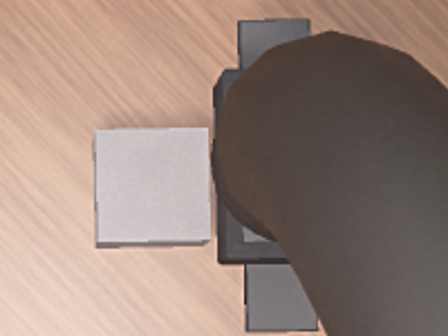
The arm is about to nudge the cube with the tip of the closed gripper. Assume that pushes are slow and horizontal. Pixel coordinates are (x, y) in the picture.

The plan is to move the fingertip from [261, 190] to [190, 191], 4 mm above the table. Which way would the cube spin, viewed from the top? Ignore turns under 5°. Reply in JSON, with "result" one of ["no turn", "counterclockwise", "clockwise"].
{"result": "no turn"}
